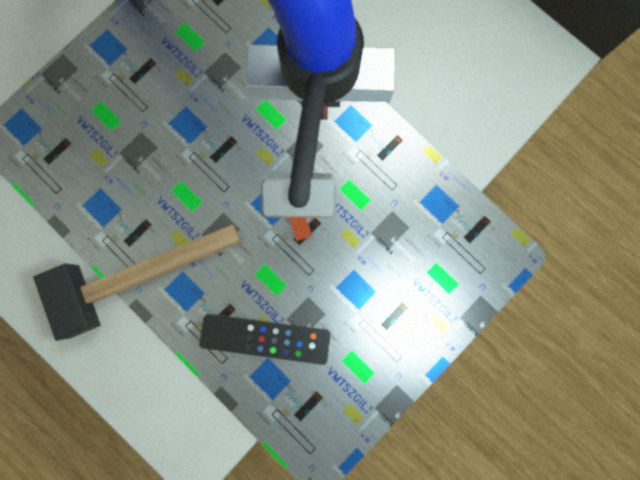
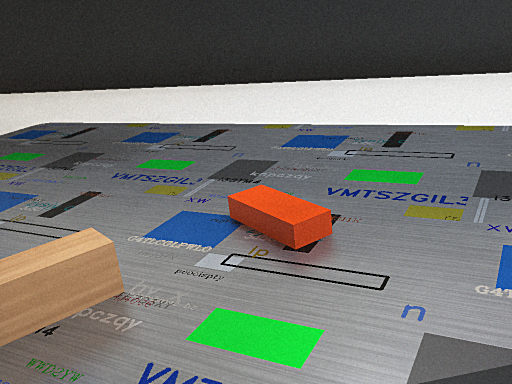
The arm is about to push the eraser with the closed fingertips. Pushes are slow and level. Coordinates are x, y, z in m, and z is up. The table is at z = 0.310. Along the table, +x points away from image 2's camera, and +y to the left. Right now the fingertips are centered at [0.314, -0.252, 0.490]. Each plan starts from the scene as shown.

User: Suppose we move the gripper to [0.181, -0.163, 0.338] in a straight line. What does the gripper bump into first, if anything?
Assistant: Nothing

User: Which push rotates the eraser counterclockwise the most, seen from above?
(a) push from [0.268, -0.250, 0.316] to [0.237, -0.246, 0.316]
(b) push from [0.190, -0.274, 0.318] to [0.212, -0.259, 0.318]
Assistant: (a)

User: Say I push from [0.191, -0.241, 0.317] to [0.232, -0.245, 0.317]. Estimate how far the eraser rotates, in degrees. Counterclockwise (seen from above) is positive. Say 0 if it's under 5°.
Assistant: 30

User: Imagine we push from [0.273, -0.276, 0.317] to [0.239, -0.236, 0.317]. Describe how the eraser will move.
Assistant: It slides, and turns counterclockwise by about 35° (seen from above).

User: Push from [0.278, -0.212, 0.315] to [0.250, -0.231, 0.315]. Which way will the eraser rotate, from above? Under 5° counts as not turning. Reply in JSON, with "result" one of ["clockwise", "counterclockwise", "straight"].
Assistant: {"result": "straight"}

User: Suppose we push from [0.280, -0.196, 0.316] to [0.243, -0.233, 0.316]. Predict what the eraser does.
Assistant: It slides along with almost no turn.

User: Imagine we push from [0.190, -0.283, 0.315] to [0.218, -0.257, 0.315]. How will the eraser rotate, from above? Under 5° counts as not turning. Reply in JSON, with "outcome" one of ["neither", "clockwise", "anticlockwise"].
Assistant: {"outcome": "neither"}

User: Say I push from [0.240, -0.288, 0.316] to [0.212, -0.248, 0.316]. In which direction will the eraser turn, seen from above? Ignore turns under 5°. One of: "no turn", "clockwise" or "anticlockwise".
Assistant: clockwise

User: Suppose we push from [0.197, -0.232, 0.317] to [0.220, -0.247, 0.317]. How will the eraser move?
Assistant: It slides, and turns counterclockwise by about 25° (seen from above).

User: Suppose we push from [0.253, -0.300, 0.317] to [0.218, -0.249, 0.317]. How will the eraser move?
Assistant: It slides, and turns clockwise by about 40° (seen from above).

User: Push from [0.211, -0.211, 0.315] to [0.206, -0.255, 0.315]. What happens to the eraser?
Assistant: It slides, and turns counterclockwise by about 20° (seen from above).
